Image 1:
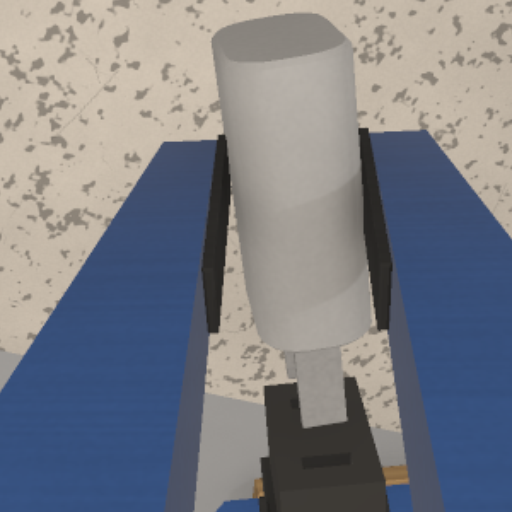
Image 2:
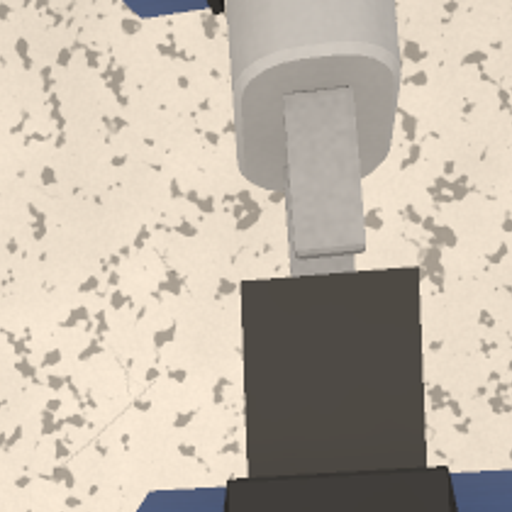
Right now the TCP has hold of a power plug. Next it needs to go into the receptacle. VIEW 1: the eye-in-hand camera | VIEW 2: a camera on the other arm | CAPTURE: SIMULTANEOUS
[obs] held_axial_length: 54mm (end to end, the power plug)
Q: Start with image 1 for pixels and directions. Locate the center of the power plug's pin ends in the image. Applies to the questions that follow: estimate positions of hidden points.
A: [315, 398]
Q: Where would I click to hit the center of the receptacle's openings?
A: [320, 430]
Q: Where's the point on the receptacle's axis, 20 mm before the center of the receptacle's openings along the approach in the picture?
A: [315, 322]
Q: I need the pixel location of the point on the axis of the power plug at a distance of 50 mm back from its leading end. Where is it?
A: [280, 71]
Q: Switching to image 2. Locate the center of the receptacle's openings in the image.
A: [330, 314]
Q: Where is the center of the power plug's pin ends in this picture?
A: [328, 285]
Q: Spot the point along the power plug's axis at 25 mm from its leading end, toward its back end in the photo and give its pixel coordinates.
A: [308, 42]
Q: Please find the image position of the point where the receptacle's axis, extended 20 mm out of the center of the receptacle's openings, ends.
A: [321, 100]
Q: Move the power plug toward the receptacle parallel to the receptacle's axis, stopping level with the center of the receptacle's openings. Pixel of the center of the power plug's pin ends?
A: [329, 323]
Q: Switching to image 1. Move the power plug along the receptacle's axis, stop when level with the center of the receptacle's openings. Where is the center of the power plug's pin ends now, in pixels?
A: [316, 416]
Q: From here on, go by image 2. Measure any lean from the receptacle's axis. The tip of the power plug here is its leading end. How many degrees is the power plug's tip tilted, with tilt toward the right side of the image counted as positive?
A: 2°
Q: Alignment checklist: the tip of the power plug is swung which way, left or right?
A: right
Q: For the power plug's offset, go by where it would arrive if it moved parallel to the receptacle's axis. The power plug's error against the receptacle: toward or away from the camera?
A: Away
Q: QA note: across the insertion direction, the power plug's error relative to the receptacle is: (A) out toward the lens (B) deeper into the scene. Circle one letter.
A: B
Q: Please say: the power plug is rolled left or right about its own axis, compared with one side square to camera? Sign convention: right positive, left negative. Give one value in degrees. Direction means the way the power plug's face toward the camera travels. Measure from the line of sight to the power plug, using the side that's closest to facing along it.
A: 4
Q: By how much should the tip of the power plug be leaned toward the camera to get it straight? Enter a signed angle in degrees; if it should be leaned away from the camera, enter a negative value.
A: -6°
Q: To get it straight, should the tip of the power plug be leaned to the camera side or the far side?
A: Lean it 6° to the far side.
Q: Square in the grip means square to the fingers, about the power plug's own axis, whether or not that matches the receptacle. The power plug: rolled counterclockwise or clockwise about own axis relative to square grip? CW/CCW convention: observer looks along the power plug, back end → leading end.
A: Counterclockwise
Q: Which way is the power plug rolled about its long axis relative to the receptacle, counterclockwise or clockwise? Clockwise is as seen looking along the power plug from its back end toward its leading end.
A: Counterclockwise
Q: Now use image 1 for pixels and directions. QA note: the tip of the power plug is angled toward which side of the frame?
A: Right
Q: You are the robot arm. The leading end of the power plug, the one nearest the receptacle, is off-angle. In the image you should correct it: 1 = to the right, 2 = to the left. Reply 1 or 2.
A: 2
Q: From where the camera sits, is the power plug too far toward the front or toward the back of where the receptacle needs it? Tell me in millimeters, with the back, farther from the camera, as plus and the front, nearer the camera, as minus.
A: +3.0 mm
